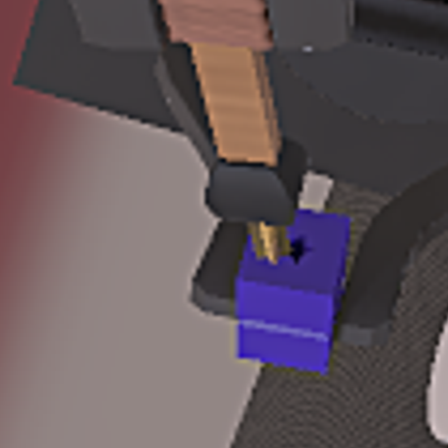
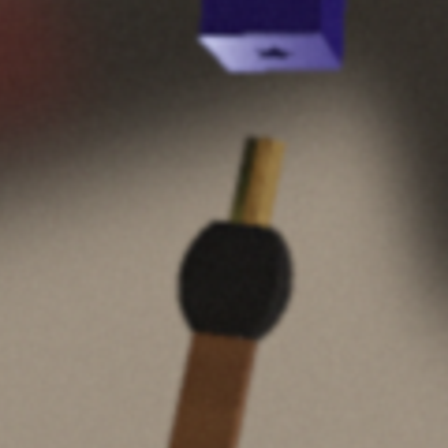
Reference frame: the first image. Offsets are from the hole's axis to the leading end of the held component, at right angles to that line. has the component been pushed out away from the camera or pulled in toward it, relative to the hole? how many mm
pulled in toward the camera, 5.6 mm
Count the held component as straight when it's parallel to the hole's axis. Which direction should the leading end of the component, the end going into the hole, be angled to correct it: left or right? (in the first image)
left
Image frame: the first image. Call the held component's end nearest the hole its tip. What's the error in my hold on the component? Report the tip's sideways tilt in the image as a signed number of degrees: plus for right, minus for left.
8°
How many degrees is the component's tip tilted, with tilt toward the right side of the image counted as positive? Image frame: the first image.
8°
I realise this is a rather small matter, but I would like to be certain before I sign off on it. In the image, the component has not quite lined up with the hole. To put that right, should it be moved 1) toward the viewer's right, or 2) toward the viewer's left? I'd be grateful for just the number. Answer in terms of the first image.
1
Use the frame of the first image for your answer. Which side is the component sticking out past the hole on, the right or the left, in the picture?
left
